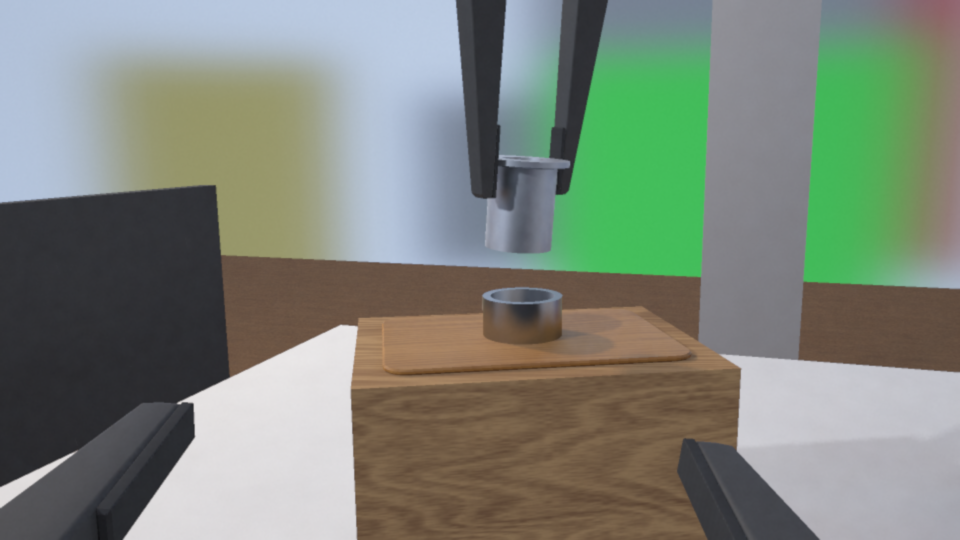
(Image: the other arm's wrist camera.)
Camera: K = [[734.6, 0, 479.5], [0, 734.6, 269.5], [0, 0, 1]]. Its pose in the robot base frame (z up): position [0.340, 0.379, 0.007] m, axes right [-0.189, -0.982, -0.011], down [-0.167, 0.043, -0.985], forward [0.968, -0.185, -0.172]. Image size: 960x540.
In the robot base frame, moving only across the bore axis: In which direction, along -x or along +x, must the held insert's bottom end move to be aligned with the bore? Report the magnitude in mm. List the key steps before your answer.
Move right ≈ 1.7 mm, along [-0.24, -0.97, 0.00]
Move farther from the camera ≈ 9.1 mm, along [0.97, -0.24, 0.00]
x: 1.7 × -0.24 + 9.1 × 0.97 = 8.4 mm
Answer: +x, 8.4 mm

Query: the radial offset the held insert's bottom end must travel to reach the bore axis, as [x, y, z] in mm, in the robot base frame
[8.5, -3.8, 0.0]

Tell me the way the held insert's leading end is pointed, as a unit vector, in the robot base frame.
[0.05, 0.06, -1.00]

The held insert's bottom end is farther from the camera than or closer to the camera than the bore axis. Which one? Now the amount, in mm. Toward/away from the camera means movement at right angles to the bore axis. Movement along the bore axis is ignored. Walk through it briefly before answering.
Leading end at (517, 247), bore at (522, 295)
Gap along the axis ≈ 20.3 mm
Pushed straight in, it lands at (518, 300)
Its miss has a component of 5.0 px closer to the camera
Scale that way ≈ 0.55 px/mm
Offset = 5.0 / 0.55 = 9.1 mm
Answer: Closer, 9.1 mm

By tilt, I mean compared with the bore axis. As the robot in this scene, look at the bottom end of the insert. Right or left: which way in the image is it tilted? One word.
left

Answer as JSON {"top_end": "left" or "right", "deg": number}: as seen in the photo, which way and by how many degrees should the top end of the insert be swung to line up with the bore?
{"top_end": "left", "deg": 4}

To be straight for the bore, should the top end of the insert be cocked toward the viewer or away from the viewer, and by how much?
Away from the viewer, 2°

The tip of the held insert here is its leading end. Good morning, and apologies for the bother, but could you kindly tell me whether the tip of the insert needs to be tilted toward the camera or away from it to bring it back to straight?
Toward

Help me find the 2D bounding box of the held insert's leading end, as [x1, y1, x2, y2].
[484, 241, 550, 253]

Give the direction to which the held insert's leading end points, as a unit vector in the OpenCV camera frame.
[-0.06, 0.98, 0.21]
